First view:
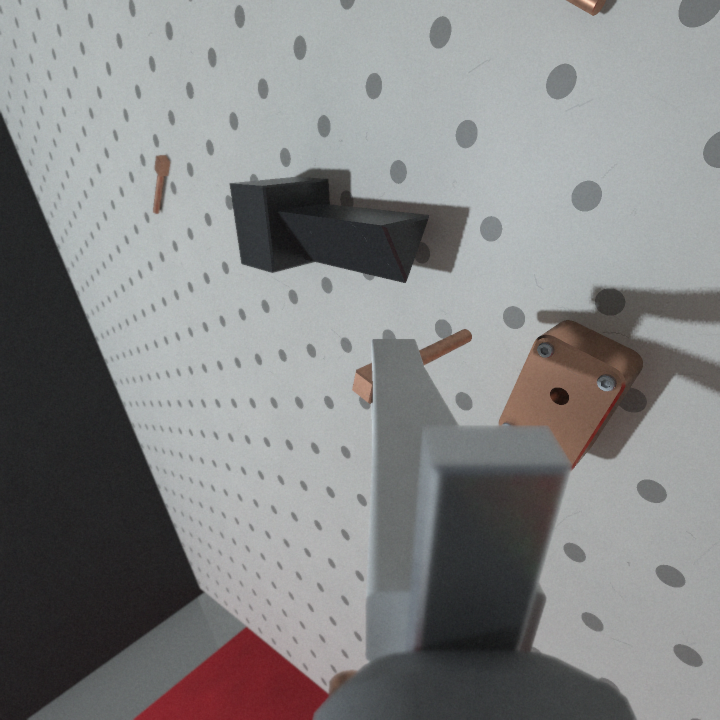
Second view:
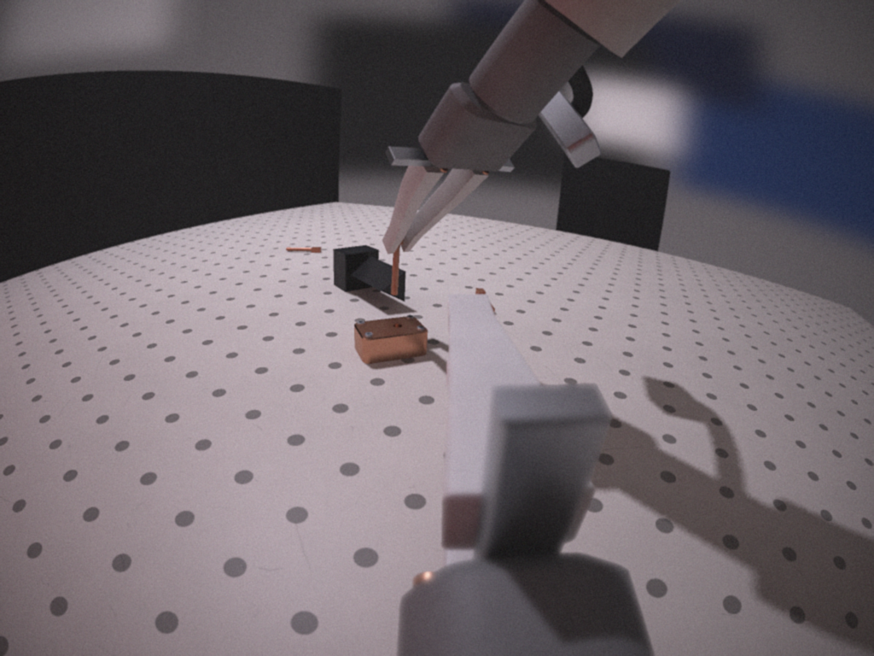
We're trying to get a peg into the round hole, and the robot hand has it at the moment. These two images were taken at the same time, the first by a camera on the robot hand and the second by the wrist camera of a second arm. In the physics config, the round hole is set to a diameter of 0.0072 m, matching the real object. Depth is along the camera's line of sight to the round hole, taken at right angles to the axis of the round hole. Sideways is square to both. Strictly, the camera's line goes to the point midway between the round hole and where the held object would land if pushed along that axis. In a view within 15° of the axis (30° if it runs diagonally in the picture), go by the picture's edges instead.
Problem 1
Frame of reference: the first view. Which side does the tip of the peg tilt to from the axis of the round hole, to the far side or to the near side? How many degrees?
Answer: 1 deg to the far side
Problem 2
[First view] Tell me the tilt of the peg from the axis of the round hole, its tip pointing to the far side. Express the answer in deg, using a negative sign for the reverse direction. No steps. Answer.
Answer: 1
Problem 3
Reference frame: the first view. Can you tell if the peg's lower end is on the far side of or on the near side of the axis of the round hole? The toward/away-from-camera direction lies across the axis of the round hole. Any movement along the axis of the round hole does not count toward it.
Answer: far side
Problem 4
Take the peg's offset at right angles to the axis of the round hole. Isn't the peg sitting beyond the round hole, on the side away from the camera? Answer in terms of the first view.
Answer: Yes
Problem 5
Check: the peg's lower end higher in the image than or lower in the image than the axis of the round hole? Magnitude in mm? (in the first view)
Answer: 38.3 mm higher
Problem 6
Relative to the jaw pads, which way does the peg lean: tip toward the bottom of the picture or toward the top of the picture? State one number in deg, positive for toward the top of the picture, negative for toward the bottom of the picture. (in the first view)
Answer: -2
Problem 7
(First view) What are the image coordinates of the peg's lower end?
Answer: (466,335)
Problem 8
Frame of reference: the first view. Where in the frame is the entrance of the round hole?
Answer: (559,396)
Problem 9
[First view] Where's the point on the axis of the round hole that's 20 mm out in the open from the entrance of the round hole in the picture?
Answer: (534,418)
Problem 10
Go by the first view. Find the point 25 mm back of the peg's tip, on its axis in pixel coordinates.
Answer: (427,355)
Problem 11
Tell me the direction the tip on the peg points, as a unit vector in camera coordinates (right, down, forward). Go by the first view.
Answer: [0.70, -0.31, 0.64]
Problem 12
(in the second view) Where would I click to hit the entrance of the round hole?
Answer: (397,325)
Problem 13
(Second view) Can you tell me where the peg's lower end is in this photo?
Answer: (394,294)
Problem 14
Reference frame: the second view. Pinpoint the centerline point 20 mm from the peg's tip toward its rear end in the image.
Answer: (395,271)
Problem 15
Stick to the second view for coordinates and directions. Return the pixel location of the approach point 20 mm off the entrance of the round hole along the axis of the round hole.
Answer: (398,301)
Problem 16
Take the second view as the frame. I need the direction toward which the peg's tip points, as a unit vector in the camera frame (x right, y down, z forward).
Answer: [-0.08, 0.92, 0.38]
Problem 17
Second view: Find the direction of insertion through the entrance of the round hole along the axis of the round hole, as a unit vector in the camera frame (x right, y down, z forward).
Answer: [-0.06, 0.92, 0.40]
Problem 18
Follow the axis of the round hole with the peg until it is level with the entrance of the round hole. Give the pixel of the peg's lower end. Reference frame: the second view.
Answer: (394,307)
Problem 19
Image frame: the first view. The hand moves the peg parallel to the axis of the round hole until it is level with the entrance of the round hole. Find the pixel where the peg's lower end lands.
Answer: (482,326)
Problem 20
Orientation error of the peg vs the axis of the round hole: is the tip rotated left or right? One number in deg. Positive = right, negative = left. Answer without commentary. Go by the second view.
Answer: -1
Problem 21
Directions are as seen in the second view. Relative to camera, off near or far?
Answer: Far
